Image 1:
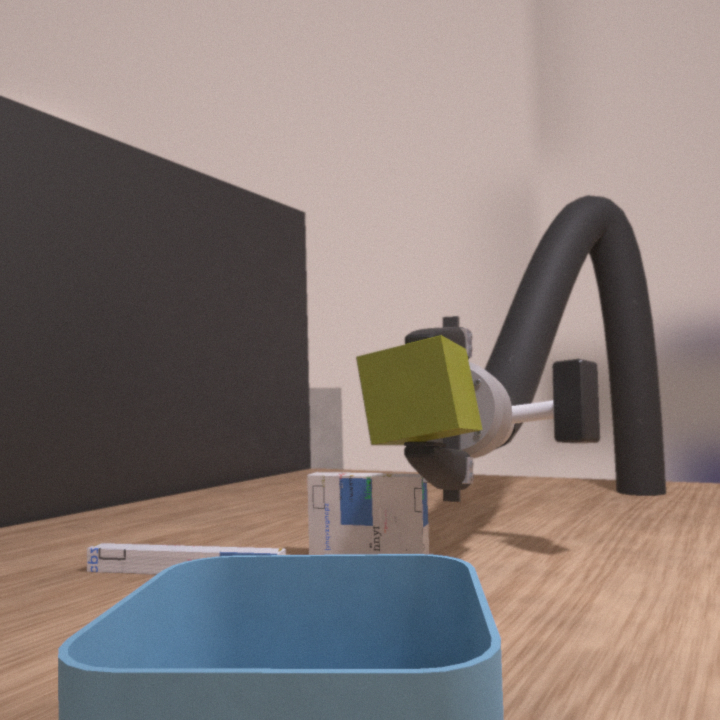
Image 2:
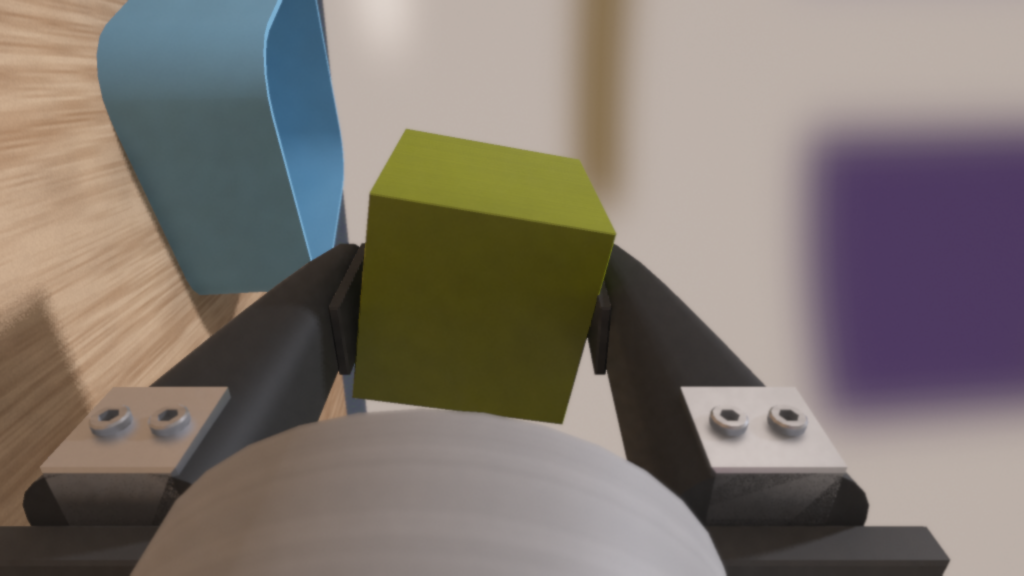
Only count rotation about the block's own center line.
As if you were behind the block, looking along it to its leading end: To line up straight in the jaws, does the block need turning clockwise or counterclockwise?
counterclockwise
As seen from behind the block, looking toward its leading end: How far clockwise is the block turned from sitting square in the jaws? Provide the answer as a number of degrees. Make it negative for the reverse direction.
11
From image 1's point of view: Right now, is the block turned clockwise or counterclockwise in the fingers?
counterclockwise
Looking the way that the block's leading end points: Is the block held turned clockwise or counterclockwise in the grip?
clockwise
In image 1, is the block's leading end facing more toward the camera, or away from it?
toward
